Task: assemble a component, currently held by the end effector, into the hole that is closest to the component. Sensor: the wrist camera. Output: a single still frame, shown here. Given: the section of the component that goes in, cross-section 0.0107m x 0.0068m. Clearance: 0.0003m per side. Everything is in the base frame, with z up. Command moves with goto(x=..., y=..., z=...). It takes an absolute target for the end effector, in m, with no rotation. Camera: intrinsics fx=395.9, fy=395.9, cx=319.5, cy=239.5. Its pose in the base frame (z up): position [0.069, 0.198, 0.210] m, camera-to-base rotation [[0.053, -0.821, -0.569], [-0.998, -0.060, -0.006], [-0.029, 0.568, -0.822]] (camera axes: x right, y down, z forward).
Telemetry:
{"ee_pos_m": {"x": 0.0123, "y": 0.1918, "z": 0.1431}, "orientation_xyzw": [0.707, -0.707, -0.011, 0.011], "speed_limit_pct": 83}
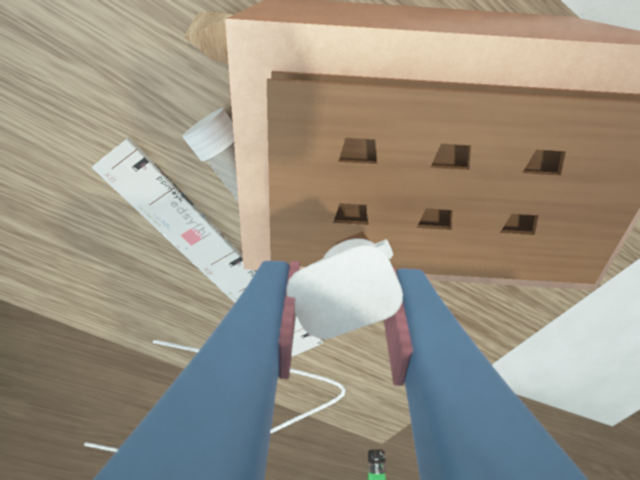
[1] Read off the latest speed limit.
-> 83%
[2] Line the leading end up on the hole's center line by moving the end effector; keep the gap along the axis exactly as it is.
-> goto(x=0.0123, y=0.1919, z=0.1431)
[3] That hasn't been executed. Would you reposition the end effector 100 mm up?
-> goto(x=0.0123, y=0.1918, z=0.2431)
